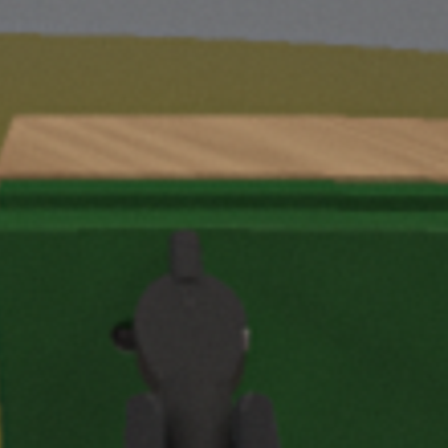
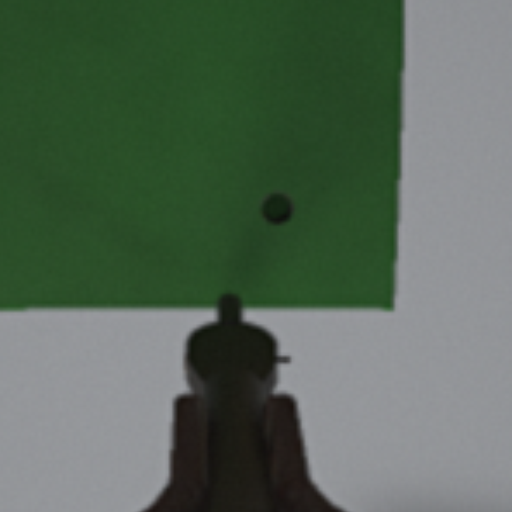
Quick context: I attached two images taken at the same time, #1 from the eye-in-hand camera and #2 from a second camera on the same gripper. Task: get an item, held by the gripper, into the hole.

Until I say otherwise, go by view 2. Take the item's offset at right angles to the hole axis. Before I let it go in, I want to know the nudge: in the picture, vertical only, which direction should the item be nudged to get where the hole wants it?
Up
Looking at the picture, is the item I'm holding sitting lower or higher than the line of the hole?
lower
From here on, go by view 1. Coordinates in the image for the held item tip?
[184, 243]
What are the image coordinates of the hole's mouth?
[129, 335]
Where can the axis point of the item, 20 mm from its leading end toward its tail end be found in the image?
[189, 318]
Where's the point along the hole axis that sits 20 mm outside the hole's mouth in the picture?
[124, 420]
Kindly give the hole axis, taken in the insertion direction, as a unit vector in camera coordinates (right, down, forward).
[0.00, -0.49, 0.87]
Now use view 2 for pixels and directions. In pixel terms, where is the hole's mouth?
[277, 208]
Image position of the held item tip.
[229, 305]
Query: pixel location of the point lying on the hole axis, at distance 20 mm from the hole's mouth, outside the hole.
[288, 235]
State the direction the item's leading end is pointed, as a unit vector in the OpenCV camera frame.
[0.01, -0.33, 0.94]
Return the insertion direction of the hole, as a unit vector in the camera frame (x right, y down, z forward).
[0.00, -0.32, 0.95]
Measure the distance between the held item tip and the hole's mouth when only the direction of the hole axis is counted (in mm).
2.3
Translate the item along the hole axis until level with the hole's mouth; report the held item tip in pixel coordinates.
[228, 301]
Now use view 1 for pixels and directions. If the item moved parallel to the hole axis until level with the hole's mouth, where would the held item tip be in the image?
[183, 236]
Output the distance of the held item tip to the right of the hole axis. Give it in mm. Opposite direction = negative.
6.6
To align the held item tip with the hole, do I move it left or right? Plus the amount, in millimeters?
6.6 mm left
